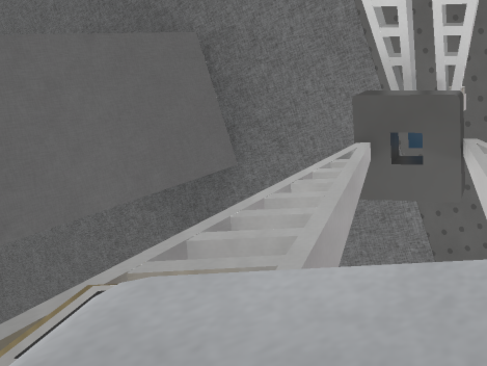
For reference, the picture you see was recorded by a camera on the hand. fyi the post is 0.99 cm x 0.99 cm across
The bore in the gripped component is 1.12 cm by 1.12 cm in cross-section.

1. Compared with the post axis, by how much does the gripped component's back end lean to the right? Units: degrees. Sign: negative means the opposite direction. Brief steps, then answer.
Leading end at (413, 141)
10 mm back along its center line: (407, 148)
If it were straight, that would be at (407, 148)
The difference has a component of 0.0 px to the right
At about 2.84 px/mm, that's 0.0 / 2.84 = 0.0 mm
Its back end leans asin(0.0 / 10) = 0° that way
Answer: 0
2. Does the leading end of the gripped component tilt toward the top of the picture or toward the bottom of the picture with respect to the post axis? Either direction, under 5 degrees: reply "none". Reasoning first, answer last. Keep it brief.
Leading end at (413, 141)
10 mm back along its center line: (407, 148)
If it were straight, that would be at (407, 148)
The difference has a component of 0.1 px toward the bottom of the picture
At about 2.83 px/mm, that's 0.1 / 2.83 = 0.0 mm
Its back end leans asin(0.0 / 10) = 0° that way
Answer: none
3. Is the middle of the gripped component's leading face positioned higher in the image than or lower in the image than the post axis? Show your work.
Leading end at (413, 141), post at (421, 135)
Gap along the axis ≈ 4.8 mm
Pushed straight on, it lands at (416, 137)
Its miss has a component of 2.7 px toward the bottom of the picture
Scale that way ≈ 2.62 px/mm
Offset = 2.7 / 2.62 = 1.0 mm
Answer: lower
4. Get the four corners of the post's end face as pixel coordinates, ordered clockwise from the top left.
(407, 122), (433, 122), (434, 148), (408, 148)
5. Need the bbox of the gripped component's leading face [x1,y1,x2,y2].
[362, 90, 465, 191]
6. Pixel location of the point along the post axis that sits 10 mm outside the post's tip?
(415, 141)
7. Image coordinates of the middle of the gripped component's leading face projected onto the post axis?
(418, 138)
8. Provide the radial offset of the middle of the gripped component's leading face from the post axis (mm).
2.1
